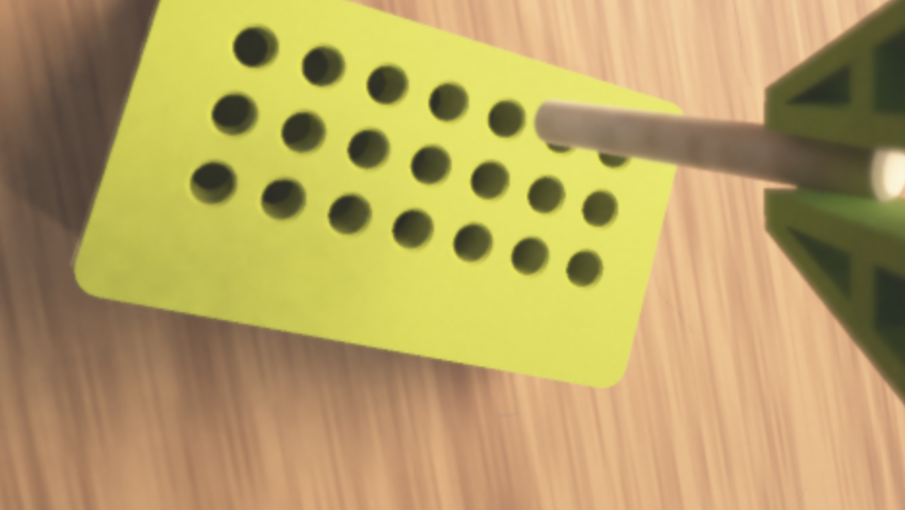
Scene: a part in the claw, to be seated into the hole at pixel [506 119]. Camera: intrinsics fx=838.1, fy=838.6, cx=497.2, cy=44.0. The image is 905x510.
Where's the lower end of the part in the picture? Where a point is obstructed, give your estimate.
[546, 120]

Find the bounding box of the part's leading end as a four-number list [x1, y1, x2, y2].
[534, 104, 558, 136]

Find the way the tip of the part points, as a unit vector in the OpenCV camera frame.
[-0.63, -0.03, 0.77]

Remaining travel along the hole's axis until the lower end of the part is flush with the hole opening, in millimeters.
27.8 mm

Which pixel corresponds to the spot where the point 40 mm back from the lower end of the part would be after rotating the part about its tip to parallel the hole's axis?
[735, 156]

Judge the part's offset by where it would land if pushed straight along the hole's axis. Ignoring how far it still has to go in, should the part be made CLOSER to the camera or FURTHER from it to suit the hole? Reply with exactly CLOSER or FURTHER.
FURTHER

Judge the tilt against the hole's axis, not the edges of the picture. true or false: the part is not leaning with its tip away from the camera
true
